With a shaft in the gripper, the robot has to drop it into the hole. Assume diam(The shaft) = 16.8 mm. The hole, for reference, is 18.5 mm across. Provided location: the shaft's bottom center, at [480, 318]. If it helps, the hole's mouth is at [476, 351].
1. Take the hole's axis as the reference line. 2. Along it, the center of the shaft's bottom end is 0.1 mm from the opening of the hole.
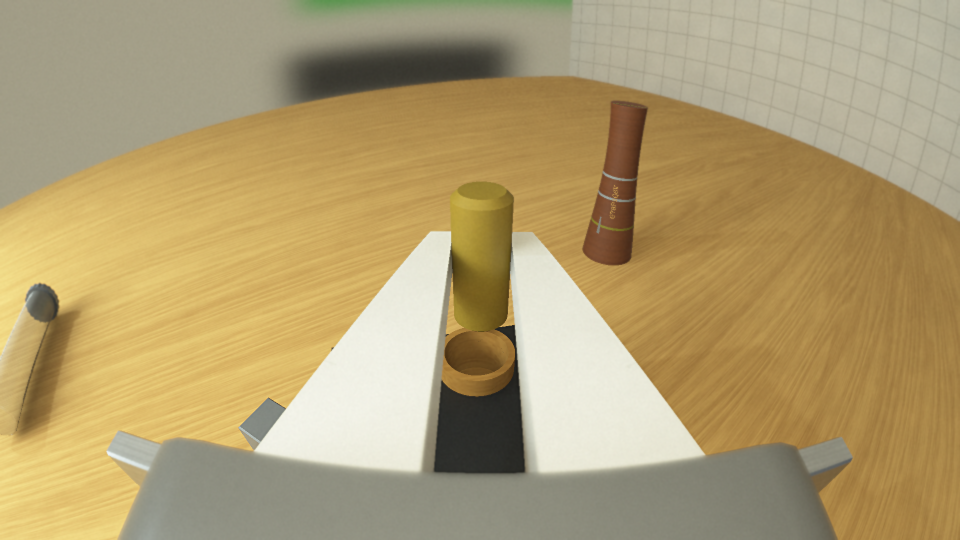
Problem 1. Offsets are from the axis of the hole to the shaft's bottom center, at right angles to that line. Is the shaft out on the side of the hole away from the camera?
Yes

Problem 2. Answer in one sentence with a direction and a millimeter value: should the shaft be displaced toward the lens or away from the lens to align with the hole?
It should be displaced 15 mm toward the lens.

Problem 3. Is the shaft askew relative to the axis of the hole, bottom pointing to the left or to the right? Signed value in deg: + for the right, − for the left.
0.0

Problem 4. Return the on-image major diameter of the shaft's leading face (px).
40

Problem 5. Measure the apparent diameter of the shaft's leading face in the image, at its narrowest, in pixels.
26

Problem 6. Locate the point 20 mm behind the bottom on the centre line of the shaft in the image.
[481, 264]

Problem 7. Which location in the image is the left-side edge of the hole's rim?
[444, 351]

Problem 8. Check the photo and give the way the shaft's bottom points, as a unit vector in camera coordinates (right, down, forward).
[-0.01, 0.84, 0.55]

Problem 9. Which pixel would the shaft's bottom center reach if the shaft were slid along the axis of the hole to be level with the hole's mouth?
[480, 318]
